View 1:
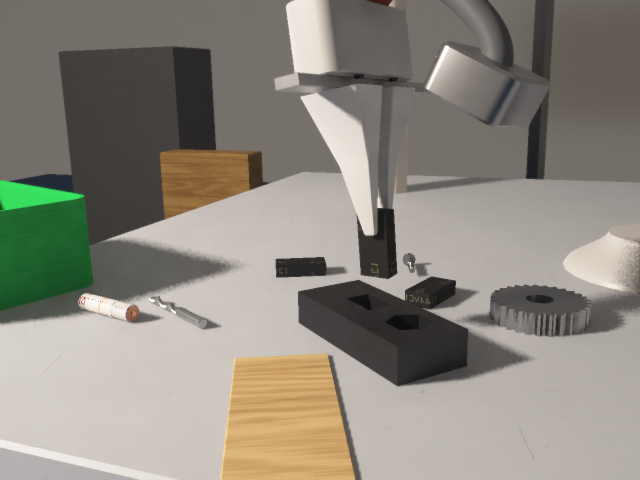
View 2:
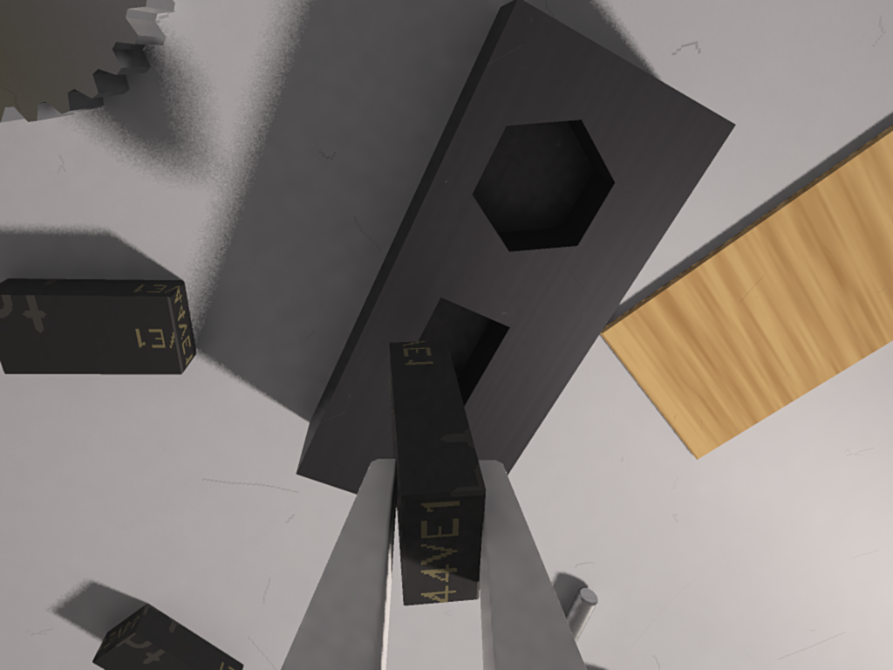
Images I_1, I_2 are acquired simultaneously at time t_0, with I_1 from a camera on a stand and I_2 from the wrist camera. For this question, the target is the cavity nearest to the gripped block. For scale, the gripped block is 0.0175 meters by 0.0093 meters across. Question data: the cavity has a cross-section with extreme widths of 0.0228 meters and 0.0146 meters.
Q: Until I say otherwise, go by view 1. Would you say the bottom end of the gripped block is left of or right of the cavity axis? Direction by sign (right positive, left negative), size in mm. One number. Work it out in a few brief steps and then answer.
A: Tip at (379, 274), cavity at (368, 301)
Gap along the axis ≈ 14.0 mm
Pushed straight in, it lands at (379, 299)
Its miss has a component of 10.5 px right
Scale that way ≈ 1.85 px/mm
Offset = 10.5 / 1.85 = 5.7 mm
Final answer: 5.7

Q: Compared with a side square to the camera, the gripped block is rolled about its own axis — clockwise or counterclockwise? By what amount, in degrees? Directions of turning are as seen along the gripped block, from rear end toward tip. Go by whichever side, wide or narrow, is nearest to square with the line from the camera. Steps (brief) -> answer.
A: Across its tip, its midline runs from (365, 272) to (393, 276)
Square to the camera, that would run from (362, 275) to (395, 273)
So it's rolled about 31° clockwise
Final answer: 31° clockwise

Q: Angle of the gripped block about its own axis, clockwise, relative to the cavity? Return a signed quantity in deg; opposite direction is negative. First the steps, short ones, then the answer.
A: Across its tip, its midline runs from (365, 272) to (393, 276)
Matched to the cavity, that would run from (370, 271) to (388, 278)
So it's rolled about 25° counterclockwise
Final answer: -25

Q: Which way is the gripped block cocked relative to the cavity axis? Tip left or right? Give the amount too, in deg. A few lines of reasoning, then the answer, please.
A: Tip at (379, 274)
20 mm back along its center line: (376, 239)
If it were straight, that would be at (379, 238)
The difference has a component of 2.2 px left
At about 1.88 px/mm, that's 2.2 / 1.88 = 1.2 mm
Its rear end leans asin(1.2 / 20) = 3° that way, so its tip points right
Final answer: 3° right

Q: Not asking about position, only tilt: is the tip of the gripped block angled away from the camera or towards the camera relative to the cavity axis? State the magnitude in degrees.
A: 2° away

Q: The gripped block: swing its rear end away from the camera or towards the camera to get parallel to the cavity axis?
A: away

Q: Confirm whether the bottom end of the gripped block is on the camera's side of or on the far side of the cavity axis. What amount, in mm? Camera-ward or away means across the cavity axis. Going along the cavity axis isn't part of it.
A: 3.9 mm to the far side

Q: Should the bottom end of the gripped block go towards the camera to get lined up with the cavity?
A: yes
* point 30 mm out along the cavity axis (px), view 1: (368, 247)
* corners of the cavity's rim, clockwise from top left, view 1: (345, 298), (368, 293), (391, 305), (368, 310)
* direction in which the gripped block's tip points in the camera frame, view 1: [0.08, 0.96, 0.26]
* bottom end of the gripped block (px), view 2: (418, 386)
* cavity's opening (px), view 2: (449, 361)
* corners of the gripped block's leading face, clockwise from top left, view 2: (389, 341), (446, 339), (444, 427), (391, 429)
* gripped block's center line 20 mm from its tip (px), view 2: (429, 462)
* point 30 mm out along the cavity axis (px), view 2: (462, 457)
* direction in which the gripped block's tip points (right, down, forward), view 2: [-0.11, -0.46, 0.88]
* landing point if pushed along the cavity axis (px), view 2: (416, 348)

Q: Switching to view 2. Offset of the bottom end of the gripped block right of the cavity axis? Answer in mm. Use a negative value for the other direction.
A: -6.0

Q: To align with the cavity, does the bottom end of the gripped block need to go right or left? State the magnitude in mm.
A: 6.0 mm right
